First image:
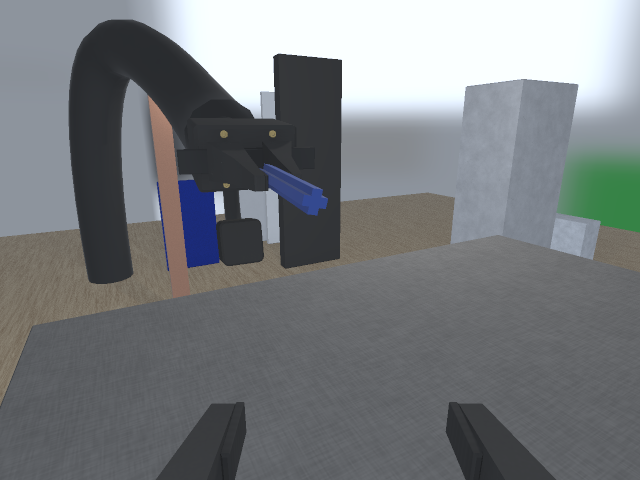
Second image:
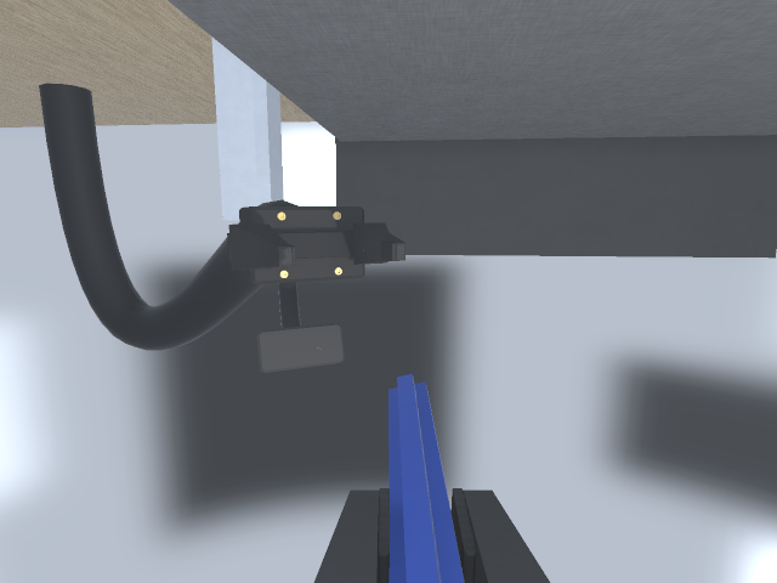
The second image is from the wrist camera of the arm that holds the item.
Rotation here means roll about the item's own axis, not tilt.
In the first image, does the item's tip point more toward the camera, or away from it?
toward
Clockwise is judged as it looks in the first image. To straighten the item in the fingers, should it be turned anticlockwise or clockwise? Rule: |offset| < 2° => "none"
anticlockwise
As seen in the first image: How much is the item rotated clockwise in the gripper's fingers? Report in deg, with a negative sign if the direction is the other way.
12.7
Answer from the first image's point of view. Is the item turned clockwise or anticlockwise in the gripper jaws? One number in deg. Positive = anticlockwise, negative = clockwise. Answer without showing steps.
-12.7
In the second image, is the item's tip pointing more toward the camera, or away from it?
away
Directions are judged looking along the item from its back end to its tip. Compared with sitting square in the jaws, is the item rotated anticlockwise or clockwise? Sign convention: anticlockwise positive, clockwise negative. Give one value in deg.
12.7
